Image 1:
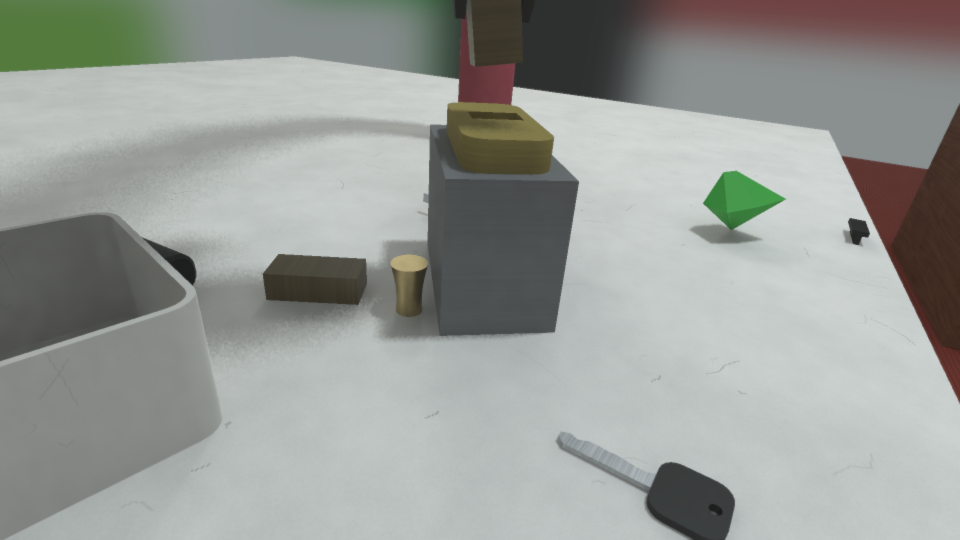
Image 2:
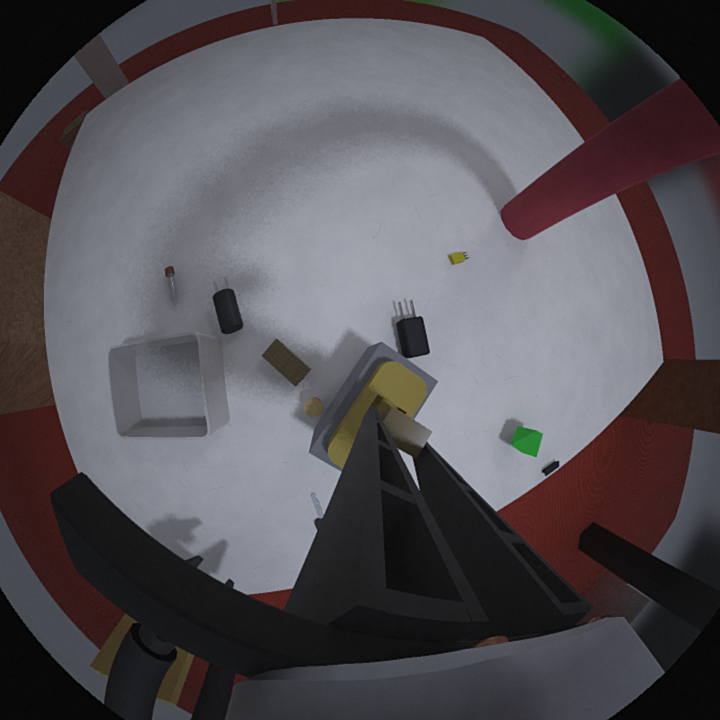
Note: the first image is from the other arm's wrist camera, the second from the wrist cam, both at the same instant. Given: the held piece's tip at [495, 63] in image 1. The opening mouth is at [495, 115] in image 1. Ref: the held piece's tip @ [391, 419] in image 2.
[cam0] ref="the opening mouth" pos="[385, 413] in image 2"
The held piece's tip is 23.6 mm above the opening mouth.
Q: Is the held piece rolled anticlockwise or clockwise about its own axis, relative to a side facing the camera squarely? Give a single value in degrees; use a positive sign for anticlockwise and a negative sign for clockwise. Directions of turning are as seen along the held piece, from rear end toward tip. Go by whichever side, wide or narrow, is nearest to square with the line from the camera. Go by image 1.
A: +11

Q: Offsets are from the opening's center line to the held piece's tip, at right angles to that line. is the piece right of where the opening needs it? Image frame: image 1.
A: no

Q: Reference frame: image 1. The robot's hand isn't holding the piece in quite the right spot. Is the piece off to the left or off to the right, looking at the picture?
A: It's off to the left.
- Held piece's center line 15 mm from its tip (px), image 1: [494, 27]
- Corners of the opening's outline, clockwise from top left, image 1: [467, 111], [516, 113], [524, 120], [472, 118]
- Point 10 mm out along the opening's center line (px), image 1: [496, 94]
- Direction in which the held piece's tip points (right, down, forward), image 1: [0.07, 0.88, 0.46]
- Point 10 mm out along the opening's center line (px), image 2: [388, 416]
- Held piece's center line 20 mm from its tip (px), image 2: [396, 425]
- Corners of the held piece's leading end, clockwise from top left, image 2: [382, 400], [412, 418], [400, 438], [370, 420]
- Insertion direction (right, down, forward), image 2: [-0.13, -0.02, 0.99]
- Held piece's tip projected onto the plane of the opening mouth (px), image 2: [384, 412]
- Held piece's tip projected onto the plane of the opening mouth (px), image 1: [491, 115]
